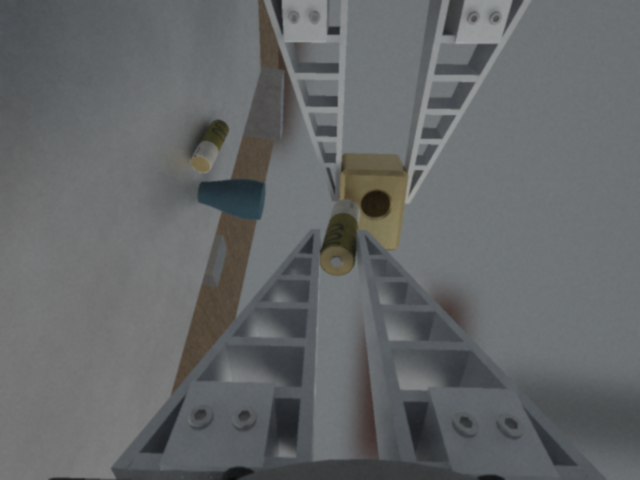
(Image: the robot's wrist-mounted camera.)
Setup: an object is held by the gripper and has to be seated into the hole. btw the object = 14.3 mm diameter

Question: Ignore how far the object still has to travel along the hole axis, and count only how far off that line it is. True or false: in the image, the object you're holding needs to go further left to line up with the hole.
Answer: False

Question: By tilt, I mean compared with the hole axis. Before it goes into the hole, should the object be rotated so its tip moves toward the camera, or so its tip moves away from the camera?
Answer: It should be rotated so its tip moves toward the camera.

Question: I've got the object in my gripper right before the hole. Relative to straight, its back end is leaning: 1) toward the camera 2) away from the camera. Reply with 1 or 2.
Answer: 1

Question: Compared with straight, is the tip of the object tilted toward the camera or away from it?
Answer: The tip is tilted 2.7° away from the camera.

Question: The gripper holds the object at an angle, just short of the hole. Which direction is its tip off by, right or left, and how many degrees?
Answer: Right, 4.3 degrees

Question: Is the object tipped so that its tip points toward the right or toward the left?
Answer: Its tip points toward the right.

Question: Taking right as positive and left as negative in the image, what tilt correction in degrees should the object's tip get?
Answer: -4.3°
